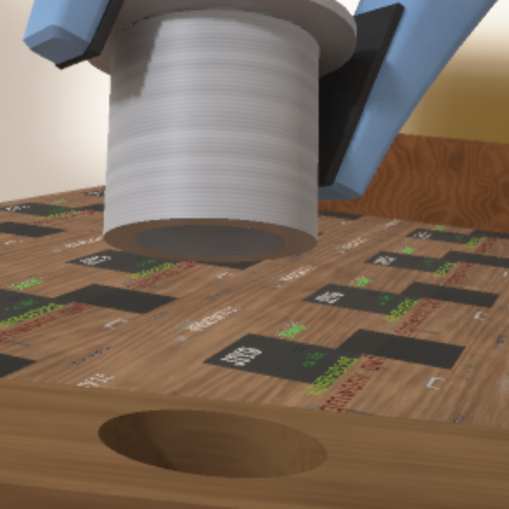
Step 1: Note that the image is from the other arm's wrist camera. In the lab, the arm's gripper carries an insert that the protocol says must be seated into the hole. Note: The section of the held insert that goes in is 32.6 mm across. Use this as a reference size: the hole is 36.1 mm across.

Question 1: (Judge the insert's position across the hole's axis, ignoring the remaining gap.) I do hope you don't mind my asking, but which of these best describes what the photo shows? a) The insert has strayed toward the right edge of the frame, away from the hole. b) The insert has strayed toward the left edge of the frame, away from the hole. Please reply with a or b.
b

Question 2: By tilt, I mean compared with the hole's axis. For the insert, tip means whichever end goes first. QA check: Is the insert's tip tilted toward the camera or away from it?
The tip is tilted 17° toward the camera.

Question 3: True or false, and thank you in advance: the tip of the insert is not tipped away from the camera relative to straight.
True

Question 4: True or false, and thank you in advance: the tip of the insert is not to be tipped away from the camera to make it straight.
False

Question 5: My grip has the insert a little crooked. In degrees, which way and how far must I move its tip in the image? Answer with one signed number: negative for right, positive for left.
4°
